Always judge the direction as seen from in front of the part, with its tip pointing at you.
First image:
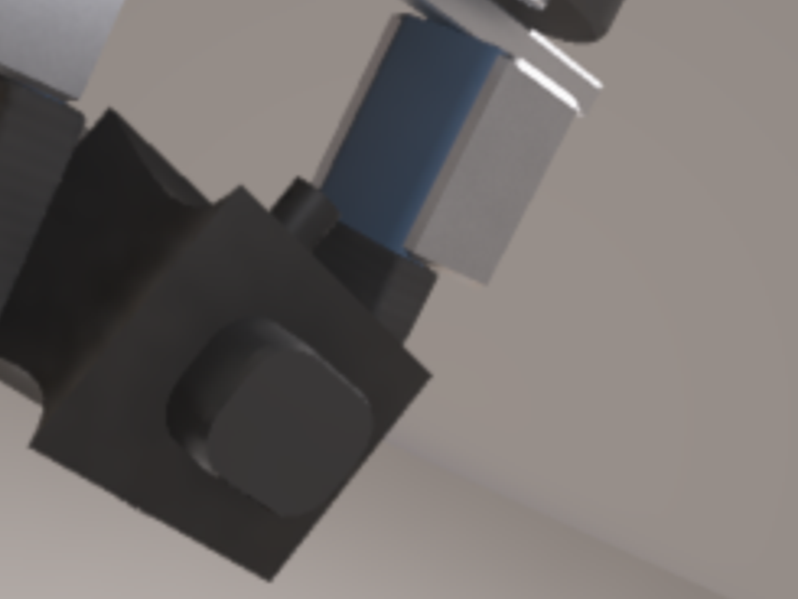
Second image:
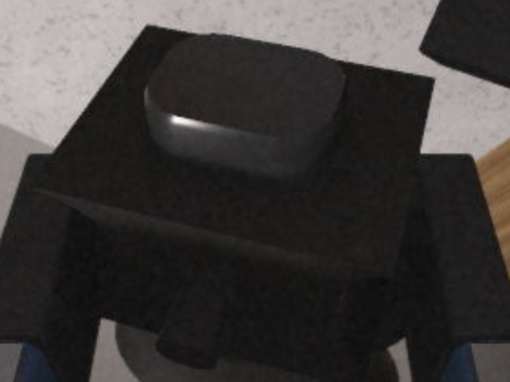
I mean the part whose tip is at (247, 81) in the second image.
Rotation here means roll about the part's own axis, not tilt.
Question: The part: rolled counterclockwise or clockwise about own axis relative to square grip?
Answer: clockwise
